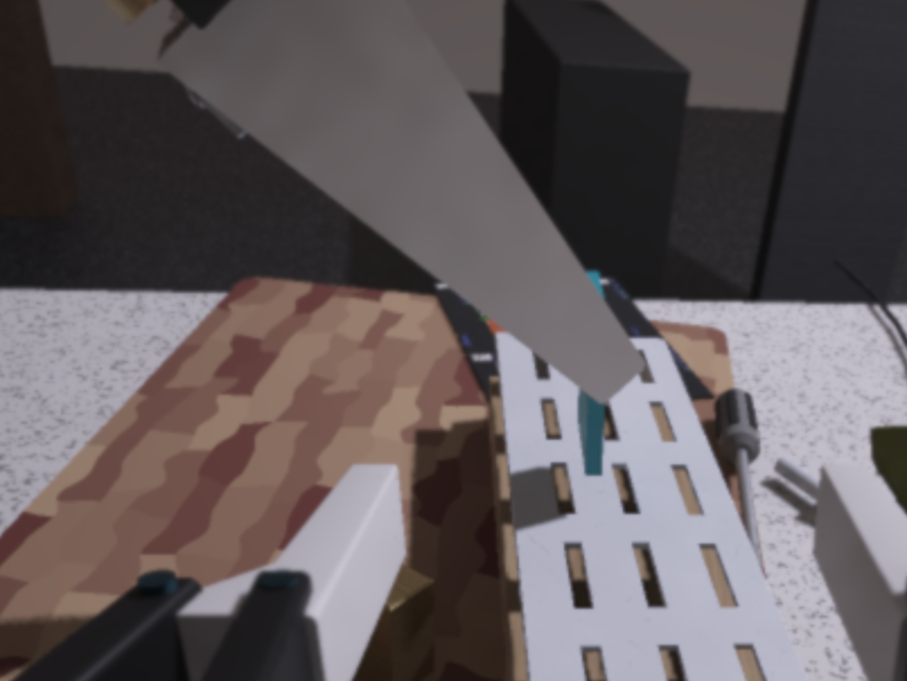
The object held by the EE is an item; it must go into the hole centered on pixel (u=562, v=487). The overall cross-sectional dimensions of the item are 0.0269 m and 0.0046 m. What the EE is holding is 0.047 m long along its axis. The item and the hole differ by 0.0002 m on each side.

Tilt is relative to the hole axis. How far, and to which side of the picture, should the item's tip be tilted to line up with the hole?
3° to the left

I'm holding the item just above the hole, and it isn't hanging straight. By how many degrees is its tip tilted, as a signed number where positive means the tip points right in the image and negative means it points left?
3°

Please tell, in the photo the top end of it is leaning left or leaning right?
left

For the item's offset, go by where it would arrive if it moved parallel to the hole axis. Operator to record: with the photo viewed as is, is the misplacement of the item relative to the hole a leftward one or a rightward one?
Rightward

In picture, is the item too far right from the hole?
Yes

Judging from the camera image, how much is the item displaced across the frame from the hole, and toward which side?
6.5 mm toward the right

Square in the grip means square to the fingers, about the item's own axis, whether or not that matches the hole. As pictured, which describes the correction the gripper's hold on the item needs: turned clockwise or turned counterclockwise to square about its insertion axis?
It needs to be turned counterclockwise.

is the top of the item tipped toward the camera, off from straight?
yes

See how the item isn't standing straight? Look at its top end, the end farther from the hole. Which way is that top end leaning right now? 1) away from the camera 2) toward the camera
2

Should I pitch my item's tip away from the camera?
No.

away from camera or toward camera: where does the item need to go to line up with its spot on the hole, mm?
toward camera, 2.8 mm

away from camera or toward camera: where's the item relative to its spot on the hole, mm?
away from camera, 2.8 mm
